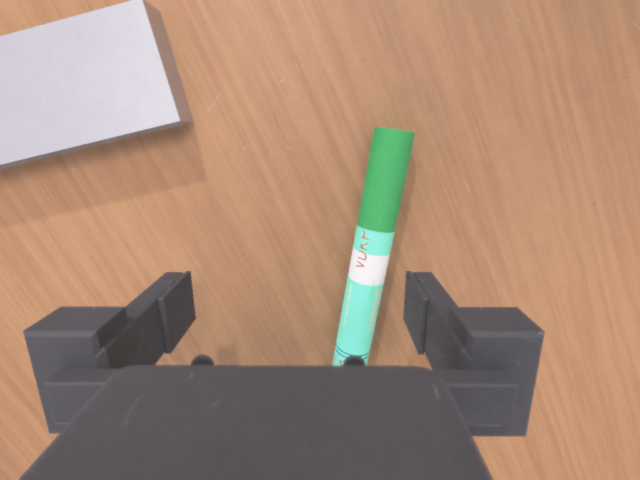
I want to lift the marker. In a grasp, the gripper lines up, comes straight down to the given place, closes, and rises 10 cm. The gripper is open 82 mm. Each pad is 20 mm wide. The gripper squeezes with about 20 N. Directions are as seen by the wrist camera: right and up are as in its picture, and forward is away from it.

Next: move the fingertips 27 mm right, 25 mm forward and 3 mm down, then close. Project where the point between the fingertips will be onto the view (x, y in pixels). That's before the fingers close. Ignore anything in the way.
[360, 292]

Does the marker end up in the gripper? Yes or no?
Yes
